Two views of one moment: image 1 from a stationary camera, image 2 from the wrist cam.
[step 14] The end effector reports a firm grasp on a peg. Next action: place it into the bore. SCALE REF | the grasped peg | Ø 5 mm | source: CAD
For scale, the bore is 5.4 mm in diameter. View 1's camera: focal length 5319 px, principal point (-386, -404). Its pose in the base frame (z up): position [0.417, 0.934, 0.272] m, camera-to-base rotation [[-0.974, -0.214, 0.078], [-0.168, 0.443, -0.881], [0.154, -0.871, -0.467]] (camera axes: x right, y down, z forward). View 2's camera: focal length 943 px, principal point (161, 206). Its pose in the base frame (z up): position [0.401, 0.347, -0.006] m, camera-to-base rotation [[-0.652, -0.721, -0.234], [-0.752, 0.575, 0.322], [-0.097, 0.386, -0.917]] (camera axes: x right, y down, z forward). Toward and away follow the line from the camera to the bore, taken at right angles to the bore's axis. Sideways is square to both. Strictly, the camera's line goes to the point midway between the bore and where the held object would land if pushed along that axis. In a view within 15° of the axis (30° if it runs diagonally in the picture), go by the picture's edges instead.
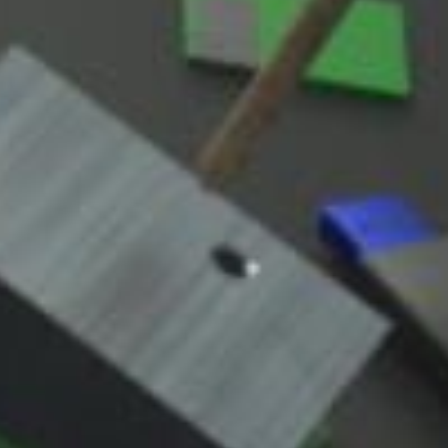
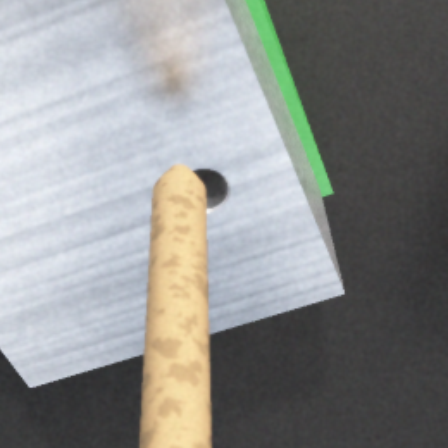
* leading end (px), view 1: (206, 187)
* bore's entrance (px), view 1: (231, 261)
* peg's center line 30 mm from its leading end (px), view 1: (315, 23)
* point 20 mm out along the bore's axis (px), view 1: (306, 152)
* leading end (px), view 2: (179, 173)
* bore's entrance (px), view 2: (202, 191)
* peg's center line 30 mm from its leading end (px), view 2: (175, 430)
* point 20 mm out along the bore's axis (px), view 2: (213, 328)
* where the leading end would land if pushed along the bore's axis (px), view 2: (177, 134)
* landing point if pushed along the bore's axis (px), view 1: (182, 223)
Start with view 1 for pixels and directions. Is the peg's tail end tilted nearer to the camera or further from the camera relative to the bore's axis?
nearer
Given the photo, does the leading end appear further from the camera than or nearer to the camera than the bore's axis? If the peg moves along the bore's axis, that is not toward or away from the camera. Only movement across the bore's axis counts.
further
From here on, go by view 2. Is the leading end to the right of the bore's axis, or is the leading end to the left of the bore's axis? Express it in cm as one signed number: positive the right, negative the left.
-0.2
